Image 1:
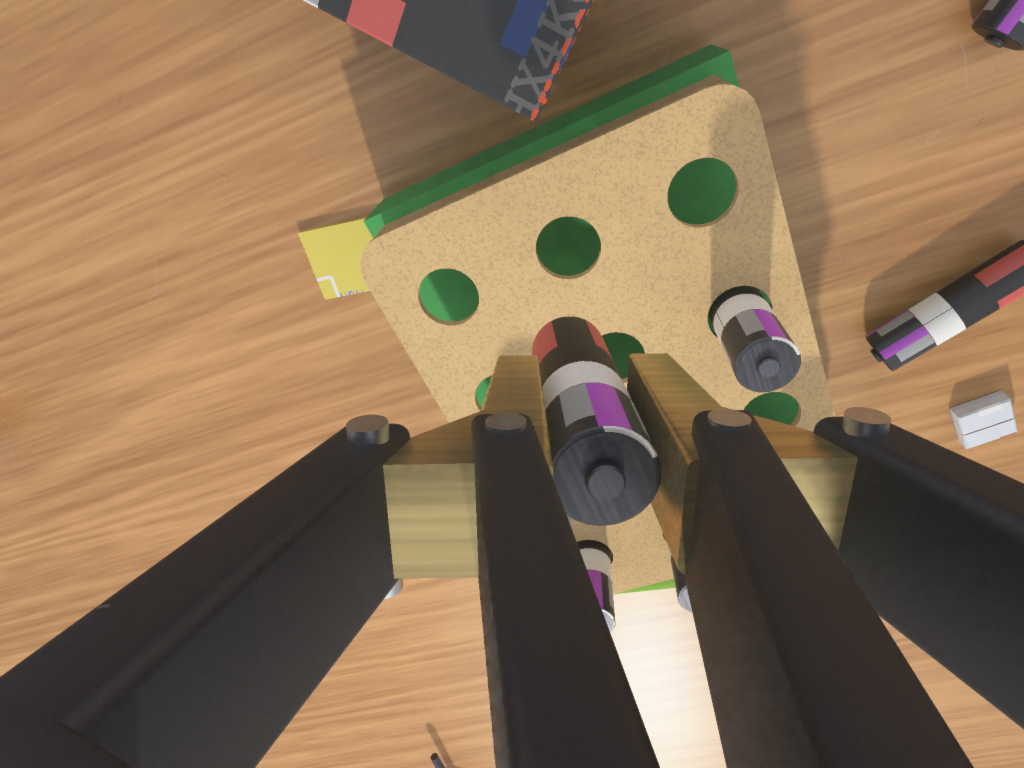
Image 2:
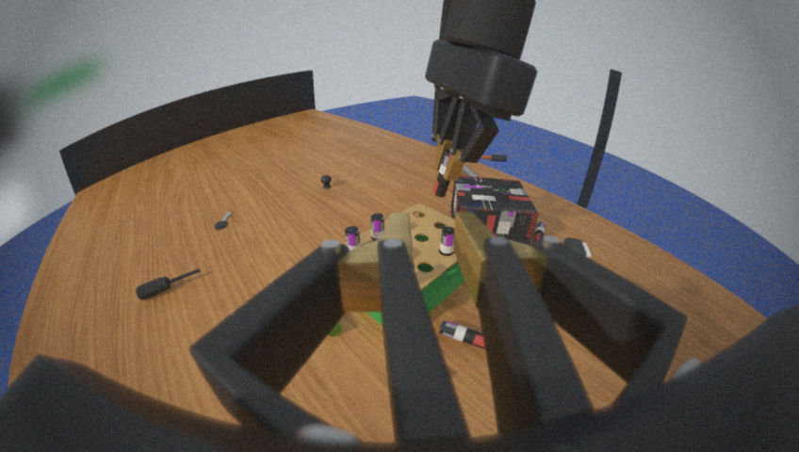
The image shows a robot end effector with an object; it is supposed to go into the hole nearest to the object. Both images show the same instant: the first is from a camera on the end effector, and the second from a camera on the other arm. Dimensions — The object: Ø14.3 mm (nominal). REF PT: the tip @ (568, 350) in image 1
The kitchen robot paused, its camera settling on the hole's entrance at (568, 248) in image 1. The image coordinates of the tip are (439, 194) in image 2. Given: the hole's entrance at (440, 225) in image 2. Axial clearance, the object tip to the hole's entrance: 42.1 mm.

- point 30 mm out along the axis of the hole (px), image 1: (568, 296)
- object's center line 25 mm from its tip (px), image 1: (582, 400)
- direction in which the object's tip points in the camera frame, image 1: [-0.01, -0.37, 0.93]
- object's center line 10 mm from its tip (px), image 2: (441, 186)
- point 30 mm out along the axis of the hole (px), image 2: (443, 202)
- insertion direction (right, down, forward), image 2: [-0.01, 0.82, 0.57]
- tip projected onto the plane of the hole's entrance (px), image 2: (436, 226)
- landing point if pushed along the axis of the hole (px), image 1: (567, 272)
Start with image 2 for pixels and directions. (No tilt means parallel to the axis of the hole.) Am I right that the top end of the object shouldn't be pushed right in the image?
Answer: Yes
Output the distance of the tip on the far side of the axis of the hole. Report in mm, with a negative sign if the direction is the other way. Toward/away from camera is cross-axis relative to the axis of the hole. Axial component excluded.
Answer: -3.3
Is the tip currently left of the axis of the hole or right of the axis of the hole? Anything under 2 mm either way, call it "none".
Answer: left
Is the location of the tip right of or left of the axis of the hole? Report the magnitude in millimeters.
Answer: 5.3 mm left
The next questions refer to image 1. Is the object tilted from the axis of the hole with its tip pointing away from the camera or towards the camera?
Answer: away
